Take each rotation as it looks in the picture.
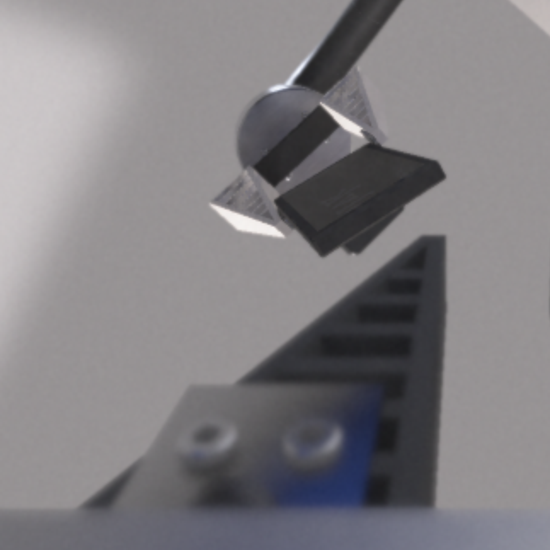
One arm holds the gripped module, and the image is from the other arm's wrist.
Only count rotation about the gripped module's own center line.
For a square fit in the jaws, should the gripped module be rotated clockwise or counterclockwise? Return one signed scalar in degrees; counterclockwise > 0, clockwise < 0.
13
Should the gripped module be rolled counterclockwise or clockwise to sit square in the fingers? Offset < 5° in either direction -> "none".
counterclockwise
